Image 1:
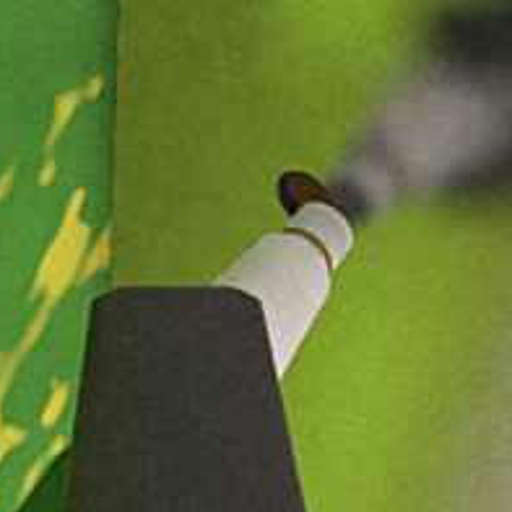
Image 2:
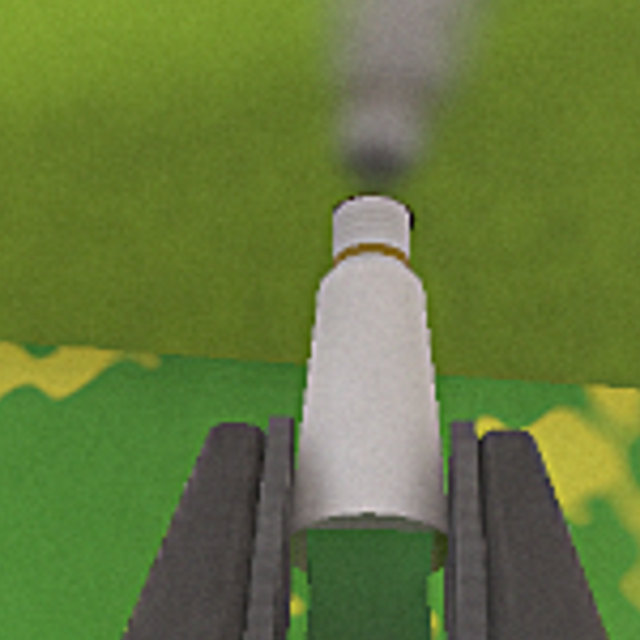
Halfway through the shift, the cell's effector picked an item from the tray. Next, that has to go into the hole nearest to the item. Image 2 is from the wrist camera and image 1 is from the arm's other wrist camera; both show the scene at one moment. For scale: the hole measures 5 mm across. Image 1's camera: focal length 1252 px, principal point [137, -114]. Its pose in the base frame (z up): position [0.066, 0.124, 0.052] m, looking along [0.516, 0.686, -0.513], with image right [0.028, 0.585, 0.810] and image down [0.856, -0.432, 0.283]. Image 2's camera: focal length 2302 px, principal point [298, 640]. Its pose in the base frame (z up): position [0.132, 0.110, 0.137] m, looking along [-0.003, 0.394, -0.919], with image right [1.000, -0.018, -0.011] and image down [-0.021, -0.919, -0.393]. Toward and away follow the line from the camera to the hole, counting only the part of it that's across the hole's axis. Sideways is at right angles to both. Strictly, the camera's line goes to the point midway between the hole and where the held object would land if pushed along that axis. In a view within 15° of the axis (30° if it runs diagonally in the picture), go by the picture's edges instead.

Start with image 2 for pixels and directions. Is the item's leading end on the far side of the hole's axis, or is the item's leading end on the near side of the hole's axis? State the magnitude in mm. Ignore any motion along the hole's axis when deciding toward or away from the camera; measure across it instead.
Near side, 2.8 mm
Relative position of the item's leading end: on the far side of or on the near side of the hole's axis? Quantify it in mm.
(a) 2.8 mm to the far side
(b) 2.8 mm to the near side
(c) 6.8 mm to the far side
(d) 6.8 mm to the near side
b
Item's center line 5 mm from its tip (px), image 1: [292, 268]
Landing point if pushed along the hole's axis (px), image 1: [337, 214]
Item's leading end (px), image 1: [325, 227]
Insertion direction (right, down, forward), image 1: [0.58, -0.34, 0.74]
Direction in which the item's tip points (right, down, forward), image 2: [0.02, -0.92, 0.40]
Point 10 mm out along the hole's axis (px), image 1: [235, 272]
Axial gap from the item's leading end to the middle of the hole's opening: 1.8 mm
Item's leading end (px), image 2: [371, 217]
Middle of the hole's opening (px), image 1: [304, 199]
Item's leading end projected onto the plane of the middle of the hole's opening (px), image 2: [374, 191]
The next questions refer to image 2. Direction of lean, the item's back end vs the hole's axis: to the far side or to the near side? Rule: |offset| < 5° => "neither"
neither
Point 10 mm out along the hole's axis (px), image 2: [359, 363]
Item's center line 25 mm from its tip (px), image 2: [368, 607]
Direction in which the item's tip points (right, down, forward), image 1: [0.58, -0.40, 0.71]
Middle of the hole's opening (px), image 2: [373, 218]
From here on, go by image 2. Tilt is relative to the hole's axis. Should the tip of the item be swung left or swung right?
It should be swung right.
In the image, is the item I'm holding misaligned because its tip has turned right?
No
